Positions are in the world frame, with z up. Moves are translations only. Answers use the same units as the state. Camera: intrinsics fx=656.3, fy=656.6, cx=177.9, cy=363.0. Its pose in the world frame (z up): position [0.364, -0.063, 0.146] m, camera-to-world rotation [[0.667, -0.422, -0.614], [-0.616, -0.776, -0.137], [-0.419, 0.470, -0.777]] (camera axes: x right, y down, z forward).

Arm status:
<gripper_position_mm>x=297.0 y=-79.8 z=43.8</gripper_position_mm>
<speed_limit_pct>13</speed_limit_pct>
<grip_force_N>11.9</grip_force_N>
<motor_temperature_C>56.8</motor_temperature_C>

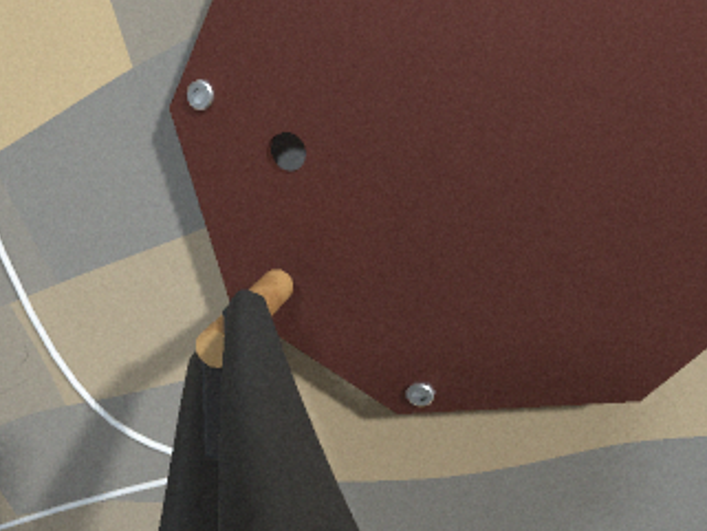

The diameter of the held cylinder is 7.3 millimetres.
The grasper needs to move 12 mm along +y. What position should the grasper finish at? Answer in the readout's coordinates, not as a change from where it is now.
x=297.0 y=-67.8 z=43.8

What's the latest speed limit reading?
13%

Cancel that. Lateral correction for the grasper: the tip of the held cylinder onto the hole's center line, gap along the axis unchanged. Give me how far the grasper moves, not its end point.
x=15.7 y=21.2 z=0.0
